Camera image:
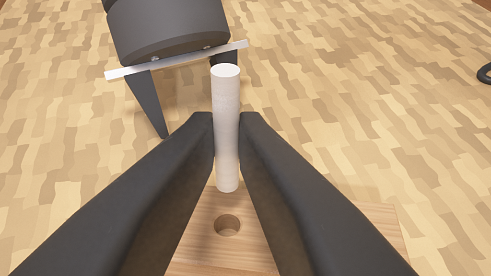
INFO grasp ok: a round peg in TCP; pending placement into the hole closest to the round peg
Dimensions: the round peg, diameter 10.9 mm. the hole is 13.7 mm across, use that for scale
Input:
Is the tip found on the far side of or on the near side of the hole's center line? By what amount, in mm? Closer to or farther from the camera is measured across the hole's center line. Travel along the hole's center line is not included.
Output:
Far side, 8 mm

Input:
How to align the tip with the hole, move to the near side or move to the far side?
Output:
Near side

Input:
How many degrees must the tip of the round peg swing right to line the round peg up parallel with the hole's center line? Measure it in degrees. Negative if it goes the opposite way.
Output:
1

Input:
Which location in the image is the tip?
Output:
x=227, y=184

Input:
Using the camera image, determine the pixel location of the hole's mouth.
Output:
x=227, y=223

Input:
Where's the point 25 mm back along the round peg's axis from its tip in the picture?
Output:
x=226, y=144

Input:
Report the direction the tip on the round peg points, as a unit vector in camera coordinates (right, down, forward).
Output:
[-0.02, 0.78, 0.63]

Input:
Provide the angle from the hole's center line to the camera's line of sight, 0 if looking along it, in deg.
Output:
37 deg

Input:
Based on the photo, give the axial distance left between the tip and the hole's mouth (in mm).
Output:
20 mm

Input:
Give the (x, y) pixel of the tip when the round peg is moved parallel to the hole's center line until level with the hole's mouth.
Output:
x=228, y=210

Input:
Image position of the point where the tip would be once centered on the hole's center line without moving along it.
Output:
x=225, y=196

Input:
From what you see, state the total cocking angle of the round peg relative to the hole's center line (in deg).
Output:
1 deg
